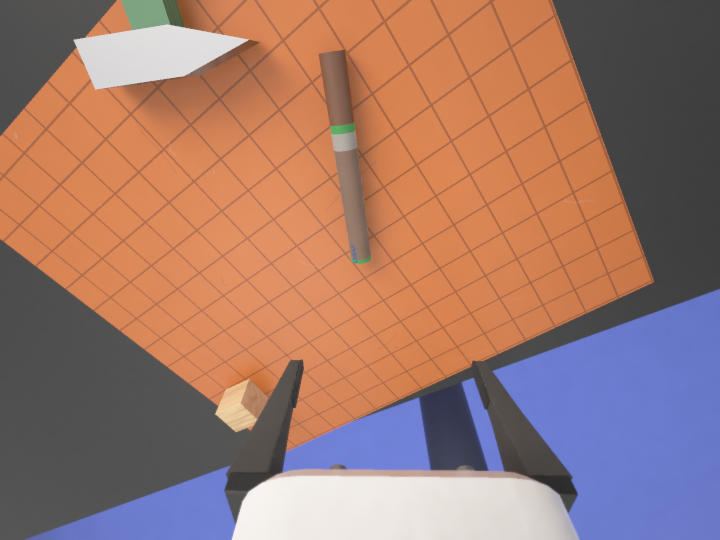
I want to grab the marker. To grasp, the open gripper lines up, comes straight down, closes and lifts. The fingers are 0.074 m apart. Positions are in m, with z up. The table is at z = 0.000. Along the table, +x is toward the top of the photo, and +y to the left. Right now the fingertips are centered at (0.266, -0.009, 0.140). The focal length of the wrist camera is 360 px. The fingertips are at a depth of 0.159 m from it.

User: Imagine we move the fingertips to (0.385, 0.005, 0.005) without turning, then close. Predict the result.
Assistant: It's held firmly, and lifts cleanly.

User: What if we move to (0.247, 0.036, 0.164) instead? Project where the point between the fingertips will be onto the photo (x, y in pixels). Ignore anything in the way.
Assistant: (277, 438)

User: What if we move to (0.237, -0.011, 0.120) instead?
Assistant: (386, 376)

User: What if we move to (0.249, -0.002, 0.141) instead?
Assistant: (369, 393)

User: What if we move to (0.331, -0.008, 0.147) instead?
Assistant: (392, 233)
